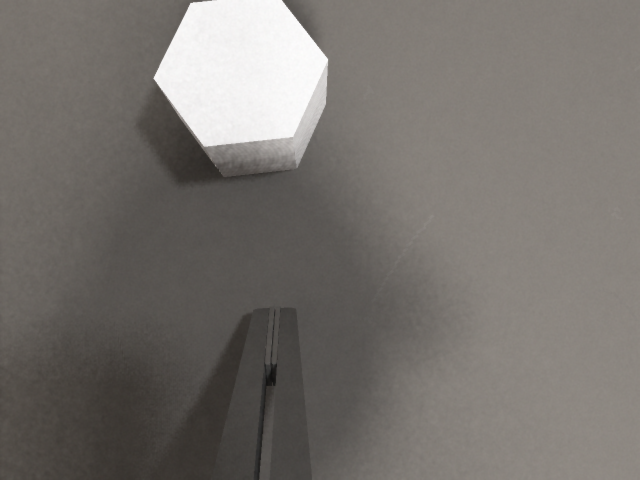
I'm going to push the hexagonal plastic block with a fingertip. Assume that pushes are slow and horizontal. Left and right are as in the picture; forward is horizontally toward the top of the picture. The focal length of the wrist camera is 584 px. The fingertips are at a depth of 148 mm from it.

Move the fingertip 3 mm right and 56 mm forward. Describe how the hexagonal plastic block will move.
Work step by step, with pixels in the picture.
The push goes from (275, 316) to (288, 105).
In the picture, it goes mostly up.
The center of mass is at (248, 92). Projected to the push's height, it's at (251, 104).
The push's line passes right of the center of mass.
Pushing up, right of the center of mass, turns it counterclockwise.
Answer: It slides, and turns counterclockwise by about 20° (seen from above).

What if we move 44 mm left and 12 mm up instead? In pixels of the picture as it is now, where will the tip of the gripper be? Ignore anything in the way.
(83, 316)

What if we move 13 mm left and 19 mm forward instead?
(225, 243)

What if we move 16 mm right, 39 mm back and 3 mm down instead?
(338, 472)
